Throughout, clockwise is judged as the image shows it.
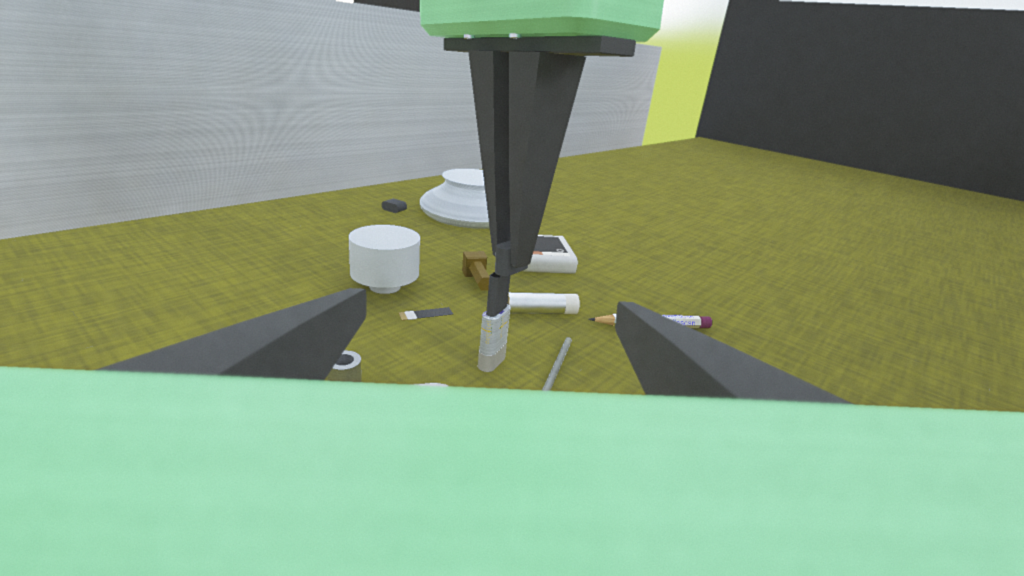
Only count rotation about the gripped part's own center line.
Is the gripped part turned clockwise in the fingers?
No
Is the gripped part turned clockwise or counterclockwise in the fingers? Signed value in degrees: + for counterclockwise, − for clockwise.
14.3
